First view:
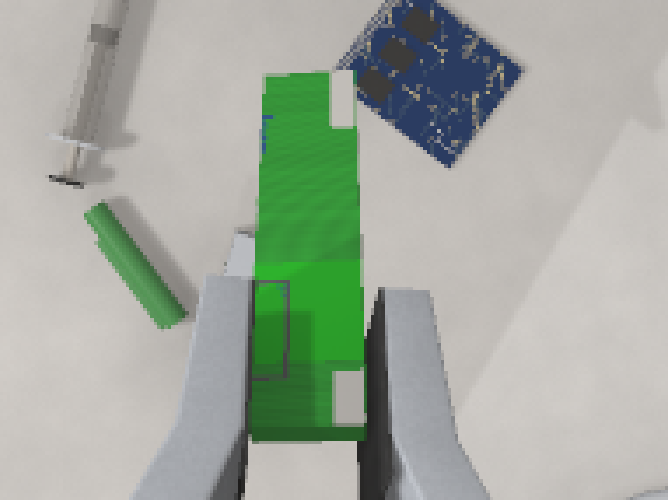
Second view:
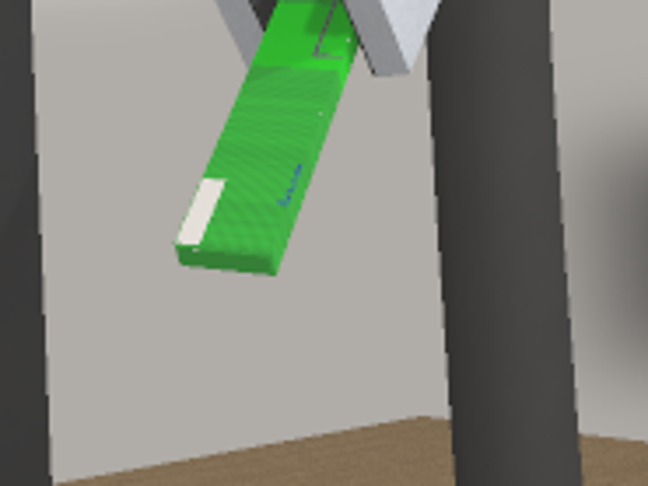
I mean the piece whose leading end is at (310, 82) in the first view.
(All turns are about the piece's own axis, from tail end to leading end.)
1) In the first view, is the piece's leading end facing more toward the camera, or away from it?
Away

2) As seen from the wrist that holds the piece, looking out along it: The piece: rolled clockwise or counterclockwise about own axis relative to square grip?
Counterclockwise

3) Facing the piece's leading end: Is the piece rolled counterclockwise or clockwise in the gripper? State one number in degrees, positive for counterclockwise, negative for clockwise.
-11
